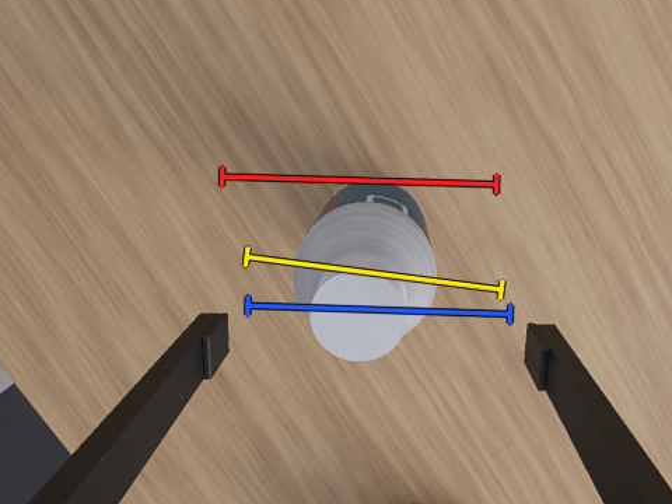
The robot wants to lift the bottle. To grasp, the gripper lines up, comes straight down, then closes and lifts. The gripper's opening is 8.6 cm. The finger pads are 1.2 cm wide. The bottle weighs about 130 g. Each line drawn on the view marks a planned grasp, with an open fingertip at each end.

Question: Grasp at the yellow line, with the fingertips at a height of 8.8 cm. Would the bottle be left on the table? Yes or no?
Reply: No
